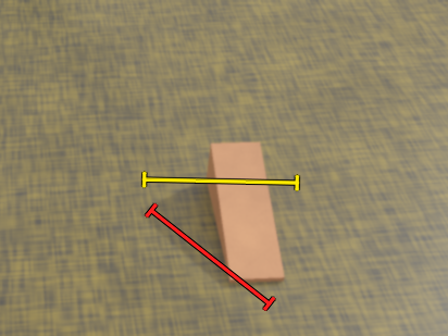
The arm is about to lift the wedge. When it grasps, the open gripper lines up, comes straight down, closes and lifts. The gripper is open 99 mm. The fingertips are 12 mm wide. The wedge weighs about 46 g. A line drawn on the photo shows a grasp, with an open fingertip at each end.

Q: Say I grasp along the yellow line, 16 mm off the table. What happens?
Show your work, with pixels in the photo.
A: Open fingertips: (144, 179) and (297, 182)
Way in: clear.
The fingers overlap it by 10 mm from their tips.
Width at the pads: 33 mm
Once gripped, the pads press on it about 10° from head-on.
Weight: about 46 g
Center of mass: (240, 200), 13 mm horizontally from the middle of where it's gripped
The pads can hold that.
Answer: It's held firmly, and lifts cleanly.
